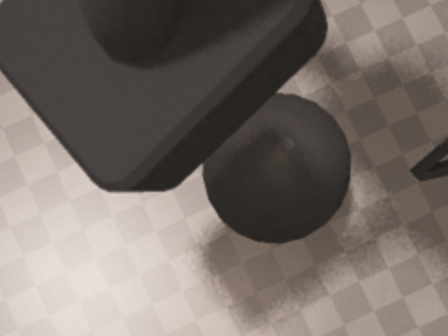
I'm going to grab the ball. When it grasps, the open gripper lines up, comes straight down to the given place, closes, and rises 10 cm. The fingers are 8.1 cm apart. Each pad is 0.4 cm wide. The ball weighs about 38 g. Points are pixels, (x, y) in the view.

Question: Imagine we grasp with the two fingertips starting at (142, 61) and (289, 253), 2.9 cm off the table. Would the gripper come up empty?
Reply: Yes.
